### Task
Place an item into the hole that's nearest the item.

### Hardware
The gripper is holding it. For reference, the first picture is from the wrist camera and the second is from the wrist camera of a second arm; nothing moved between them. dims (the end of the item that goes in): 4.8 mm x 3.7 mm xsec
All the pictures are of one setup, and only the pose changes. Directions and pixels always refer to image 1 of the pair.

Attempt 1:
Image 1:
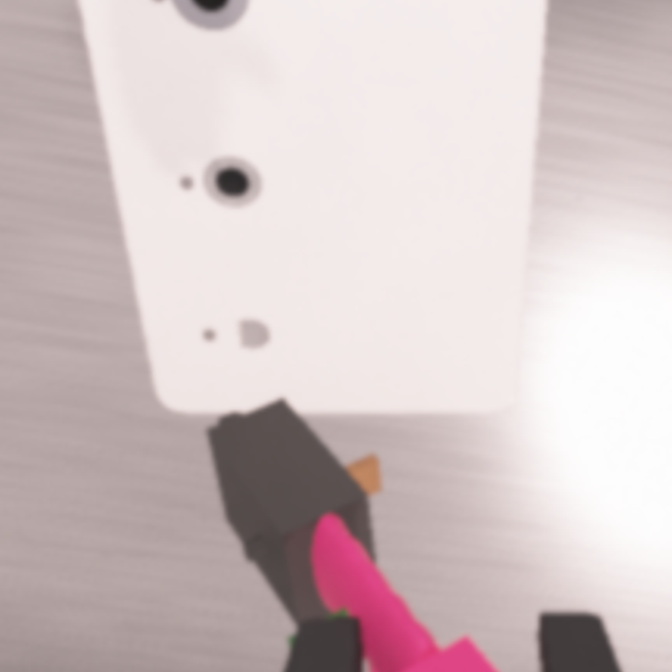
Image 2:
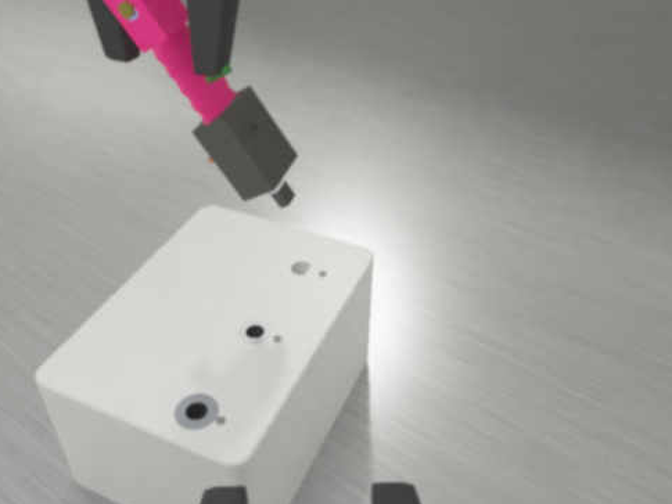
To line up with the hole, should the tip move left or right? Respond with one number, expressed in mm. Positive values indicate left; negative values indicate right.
0.1
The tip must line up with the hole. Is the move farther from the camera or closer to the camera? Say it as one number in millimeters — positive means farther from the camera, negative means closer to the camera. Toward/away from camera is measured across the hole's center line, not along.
3.8
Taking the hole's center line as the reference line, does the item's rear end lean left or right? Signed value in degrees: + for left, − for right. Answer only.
-29
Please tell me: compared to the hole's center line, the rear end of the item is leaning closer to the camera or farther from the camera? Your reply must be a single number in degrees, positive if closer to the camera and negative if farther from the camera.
15
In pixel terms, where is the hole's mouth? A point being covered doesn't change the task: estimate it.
[250, 334]
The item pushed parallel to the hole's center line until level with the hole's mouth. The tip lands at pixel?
[256, 313]
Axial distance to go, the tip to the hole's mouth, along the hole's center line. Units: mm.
21.9 mm

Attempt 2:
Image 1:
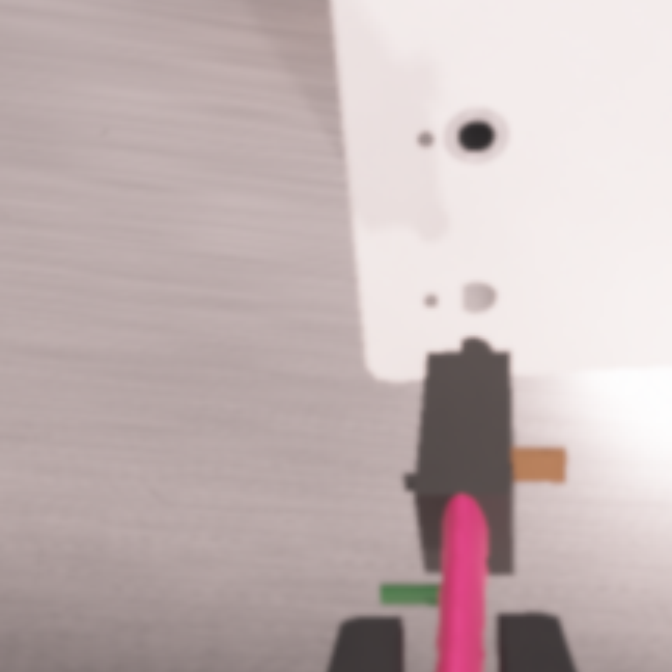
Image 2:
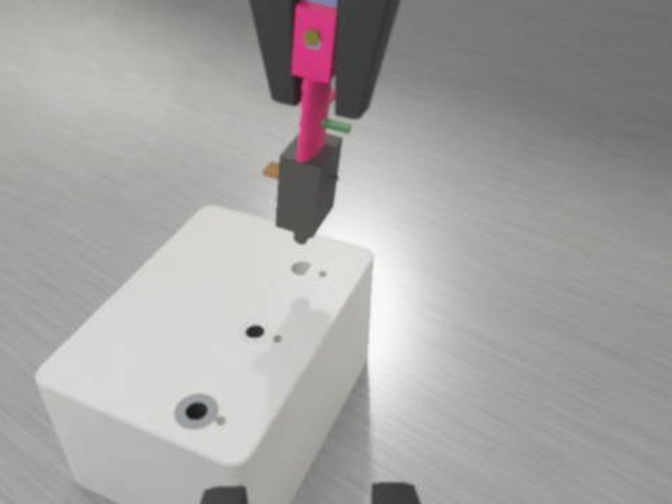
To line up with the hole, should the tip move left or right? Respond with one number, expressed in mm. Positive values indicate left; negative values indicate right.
-0.9
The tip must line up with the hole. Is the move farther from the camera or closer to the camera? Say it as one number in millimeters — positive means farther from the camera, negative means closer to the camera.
1.1
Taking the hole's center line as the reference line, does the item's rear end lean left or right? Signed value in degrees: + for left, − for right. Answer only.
6
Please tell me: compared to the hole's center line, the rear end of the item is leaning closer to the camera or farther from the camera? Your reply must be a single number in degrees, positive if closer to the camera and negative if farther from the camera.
0
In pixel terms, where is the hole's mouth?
[475, 298]
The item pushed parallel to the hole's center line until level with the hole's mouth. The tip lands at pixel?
[467, 292]
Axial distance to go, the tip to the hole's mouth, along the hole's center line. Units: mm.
10.2 mm

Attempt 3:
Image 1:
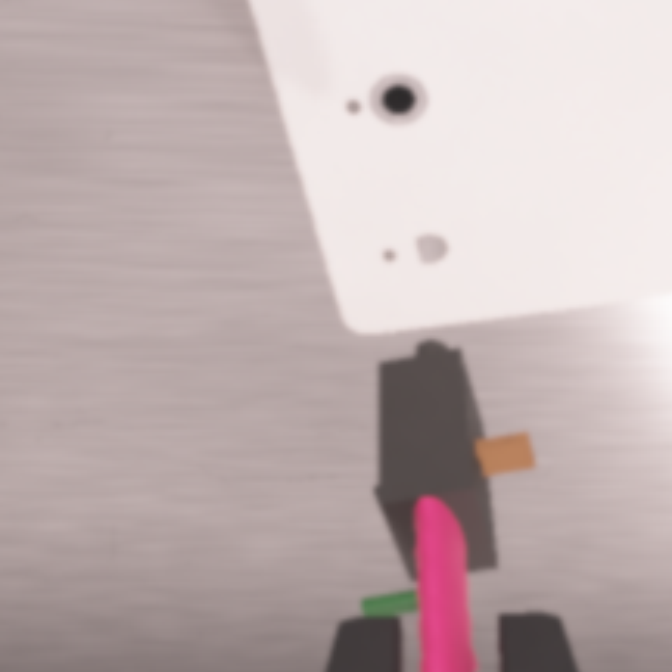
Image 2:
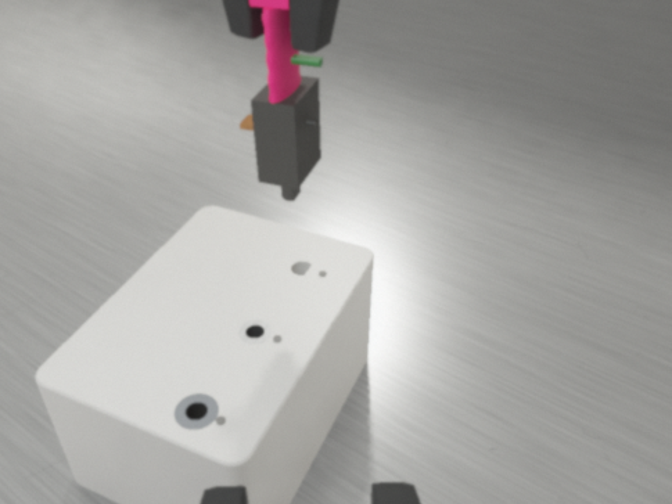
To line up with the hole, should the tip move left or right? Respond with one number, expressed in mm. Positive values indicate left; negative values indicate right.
-0.2
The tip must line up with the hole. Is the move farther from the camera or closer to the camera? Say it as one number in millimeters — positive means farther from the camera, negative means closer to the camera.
3.3
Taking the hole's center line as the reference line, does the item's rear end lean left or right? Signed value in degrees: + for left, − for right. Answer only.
-1
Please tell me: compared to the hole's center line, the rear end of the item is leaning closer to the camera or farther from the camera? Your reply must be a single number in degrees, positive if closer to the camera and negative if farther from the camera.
0
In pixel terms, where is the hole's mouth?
[429, 249]
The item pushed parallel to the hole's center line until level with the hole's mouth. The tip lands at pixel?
[427, 230]
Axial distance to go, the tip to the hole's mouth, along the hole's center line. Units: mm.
23.5 mm

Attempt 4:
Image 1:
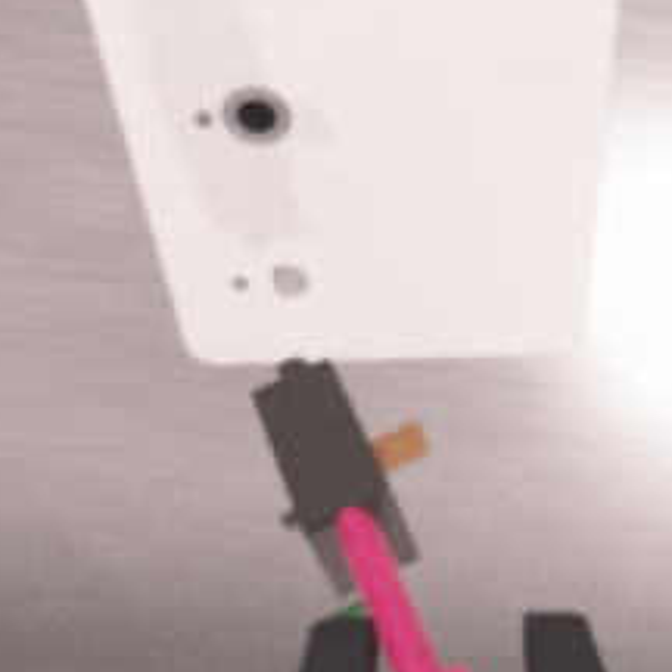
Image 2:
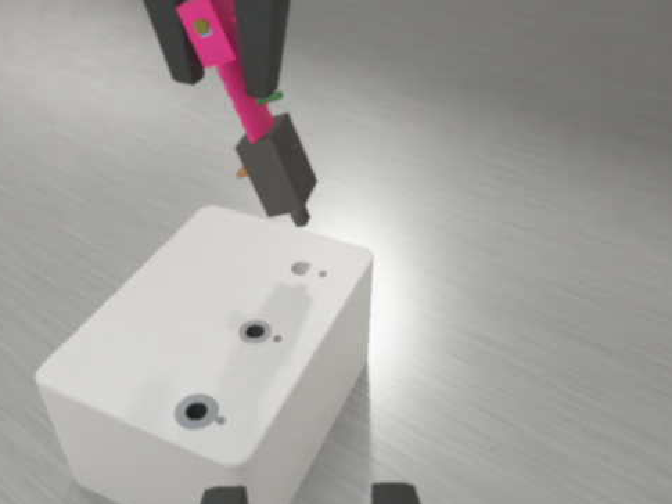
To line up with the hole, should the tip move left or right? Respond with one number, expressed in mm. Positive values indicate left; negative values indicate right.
1.9
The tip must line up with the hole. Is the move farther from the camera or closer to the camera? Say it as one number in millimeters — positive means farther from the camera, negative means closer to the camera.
-3.6
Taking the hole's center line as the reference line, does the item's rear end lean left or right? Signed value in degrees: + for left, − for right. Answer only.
-21
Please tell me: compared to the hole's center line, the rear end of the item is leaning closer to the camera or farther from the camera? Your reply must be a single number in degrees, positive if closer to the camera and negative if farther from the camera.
7
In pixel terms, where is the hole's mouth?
[286, 281]
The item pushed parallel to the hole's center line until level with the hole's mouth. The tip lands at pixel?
[299, 304]
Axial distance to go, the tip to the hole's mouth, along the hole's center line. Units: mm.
11.0 mm
